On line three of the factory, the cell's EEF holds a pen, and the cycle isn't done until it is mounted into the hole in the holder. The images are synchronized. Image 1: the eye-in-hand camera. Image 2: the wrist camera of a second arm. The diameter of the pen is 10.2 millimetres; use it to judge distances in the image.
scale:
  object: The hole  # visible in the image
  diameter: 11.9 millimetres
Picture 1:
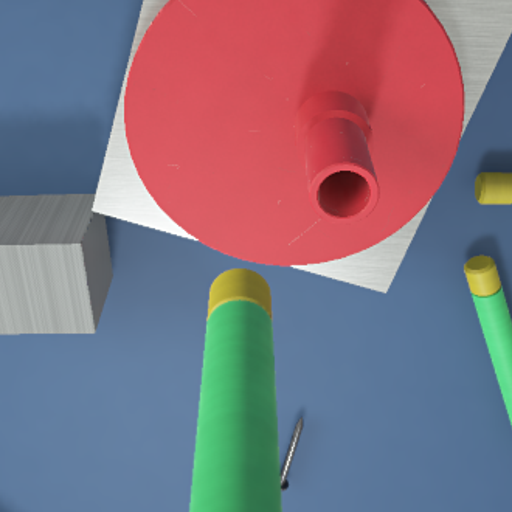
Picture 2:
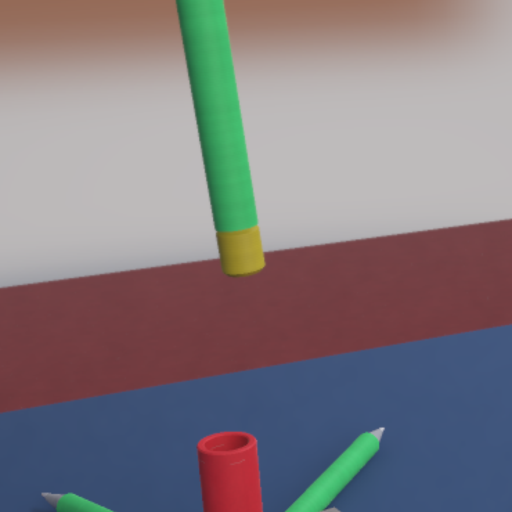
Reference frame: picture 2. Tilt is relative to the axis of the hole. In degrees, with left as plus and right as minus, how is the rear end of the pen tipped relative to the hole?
+4°
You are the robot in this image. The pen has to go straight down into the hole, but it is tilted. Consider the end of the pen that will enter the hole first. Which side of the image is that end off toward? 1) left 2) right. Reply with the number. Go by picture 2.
2
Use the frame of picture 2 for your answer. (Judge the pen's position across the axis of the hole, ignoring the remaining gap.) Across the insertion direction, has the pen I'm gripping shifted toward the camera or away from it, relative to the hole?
It has shifted toward the camera.
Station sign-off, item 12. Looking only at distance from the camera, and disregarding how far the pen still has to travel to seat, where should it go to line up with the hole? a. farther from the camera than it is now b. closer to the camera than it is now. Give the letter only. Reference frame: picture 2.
a
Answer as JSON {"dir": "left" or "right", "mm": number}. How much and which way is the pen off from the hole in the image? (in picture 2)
{"dir": "right", "mm": 8.3}
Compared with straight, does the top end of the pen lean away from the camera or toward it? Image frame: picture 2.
toward
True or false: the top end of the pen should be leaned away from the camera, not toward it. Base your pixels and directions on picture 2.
True
